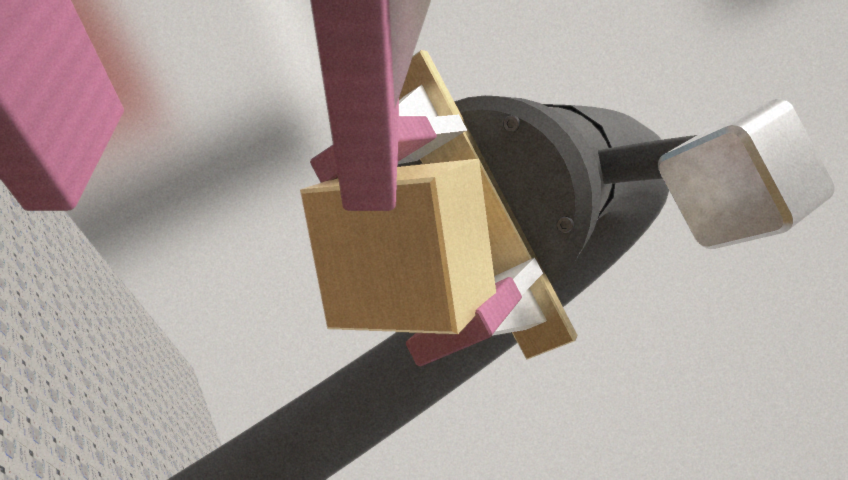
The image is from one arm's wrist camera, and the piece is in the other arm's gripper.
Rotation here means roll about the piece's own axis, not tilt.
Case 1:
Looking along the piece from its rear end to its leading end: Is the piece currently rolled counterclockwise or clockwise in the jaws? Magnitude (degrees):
counterclockwise, 23°

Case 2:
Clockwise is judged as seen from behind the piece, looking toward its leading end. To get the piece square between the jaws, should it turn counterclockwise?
no

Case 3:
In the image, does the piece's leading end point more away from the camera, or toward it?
toward
